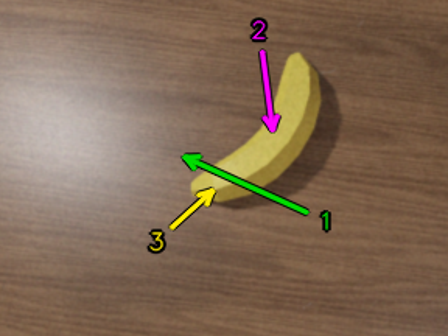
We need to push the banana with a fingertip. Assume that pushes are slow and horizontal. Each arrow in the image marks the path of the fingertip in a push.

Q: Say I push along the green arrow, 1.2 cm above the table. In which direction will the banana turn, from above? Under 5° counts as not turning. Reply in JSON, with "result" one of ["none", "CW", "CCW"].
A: {"result": "CW"}
